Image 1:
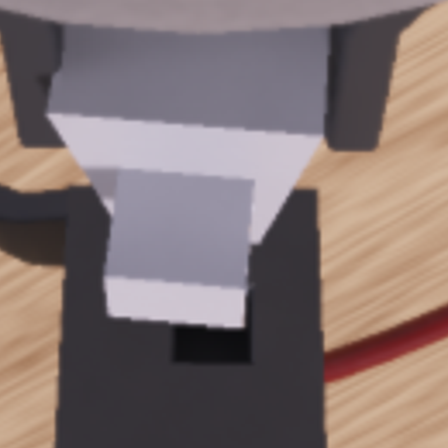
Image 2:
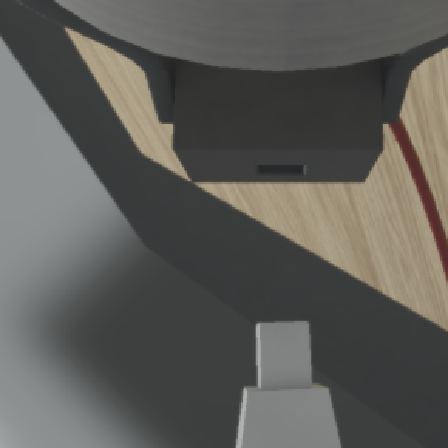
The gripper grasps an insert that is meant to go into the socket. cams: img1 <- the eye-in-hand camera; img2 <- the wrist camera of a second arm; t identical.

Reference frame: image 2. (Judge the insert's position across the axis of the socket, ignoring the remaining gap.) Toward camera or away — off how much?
2.1 mm toward the camera.
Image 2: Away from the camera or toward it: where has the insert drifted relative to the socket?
Toward it
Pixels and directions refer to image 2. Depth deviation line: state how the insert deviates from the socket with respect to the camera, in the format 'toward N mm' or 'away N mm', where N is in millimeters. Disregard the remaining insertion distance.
toward 2.1 mm
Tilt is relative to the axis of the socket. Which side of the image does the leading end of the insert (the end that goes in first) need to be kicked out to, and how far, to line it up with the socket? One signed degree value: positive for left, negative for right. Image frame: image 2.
-2°
